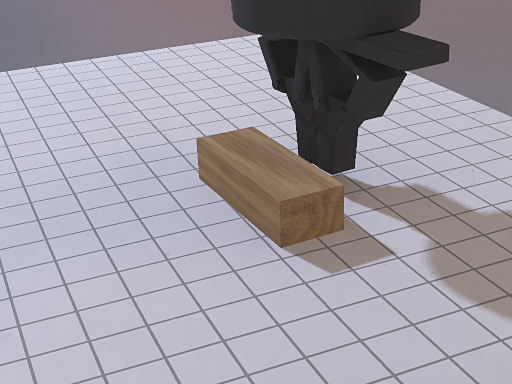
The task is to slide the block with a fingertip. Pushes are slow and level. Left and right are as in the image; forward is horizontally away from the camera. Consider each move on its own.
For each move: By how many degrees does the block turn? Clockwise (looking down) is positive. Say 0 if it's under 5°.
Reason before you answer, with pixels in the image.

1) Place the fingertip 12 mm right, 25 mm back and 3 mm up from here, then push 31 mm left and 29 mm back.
Center of mass: (265, 181)
Path: (365, 180) to (281, 219)
Looking along the push, its line passes 29 mm left of the center of mass.
Pushing on the left turns it clockwise.
Answer: 42

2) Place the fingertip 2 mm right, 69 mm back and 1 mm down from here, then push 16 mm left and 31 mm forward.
Center of mass: (265, 181)
Path: (350, 251) to (294, 209)
The line of the push goes through the center of mass.
That leaves almost no lever to turn it.
Answer: 0

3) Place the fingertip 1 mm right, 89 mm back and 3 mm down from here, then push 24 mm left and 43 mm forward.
Center of mass: (265, 181)
Path: (352, 288) to (269, 223)
Looking along the push, its line passes 12 mm left of the center of mass.
Pushing on the left turns it clockwise.
Answer: 11

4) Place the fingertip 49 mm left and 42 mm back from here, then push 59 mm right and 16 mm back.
Center of mass: (265, 181)
Path: (192, 214) to (369, 230)
Looking along the push, its line passes 30 mm right of the center of mass.
Pushing on the right turns it counterclockwise.
Answer: -31
